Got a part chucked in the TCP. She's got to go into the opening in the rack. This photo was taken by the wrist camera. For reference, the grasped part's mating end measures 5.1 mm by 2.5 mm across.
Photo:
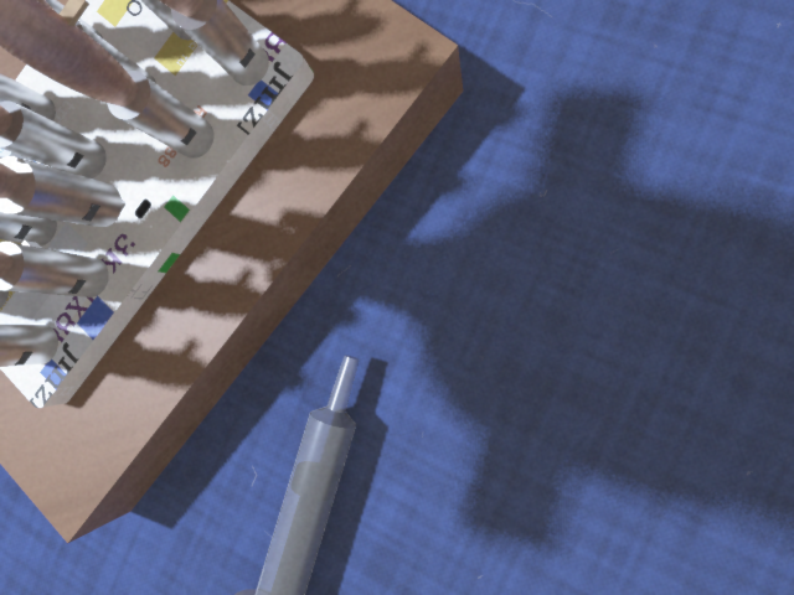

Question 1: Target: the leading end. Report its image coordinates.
(118, 208)
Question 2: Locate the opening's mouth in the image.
(142, 208)
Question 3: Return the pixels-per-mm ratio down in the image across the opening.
3.6
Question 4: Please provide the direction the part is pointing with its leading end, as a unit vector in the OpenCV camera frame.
[0.13, -0.04, 0.99]
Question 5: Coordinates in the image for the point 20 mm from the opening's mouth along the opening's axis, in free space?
(81, 187)
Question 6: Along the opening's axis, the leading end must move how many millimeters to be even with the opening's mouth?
7.2 mm
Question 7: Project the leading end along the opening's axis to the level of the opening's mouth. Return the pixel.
(138, 214)
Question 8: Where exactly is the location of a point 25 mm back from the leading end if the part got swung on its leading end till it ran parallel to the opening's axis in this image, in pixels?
(26, 178)
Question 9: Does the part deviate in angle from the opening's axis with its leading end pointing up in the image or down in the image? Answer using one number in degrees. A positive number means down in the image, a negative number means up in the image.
-4
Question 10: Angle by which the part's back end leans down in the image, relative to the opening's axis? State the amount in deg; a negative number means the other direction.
4
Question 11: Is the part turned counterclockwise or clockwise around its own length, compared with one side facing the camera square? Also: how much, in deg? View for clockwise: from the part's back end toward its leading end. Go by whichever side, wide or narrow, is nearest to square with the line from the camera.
clockwise, 25 degrees
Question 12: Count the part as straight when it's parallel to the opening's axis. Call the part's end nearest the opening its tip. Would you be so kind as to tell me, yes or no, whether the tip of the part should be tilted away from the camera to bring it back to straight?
No
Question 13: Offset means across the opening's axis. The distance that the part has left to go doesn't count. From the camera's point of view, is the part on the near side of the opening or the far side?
The far side.
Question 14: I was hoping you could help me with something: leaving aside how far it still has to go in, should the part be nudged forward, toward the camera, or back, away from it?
forward
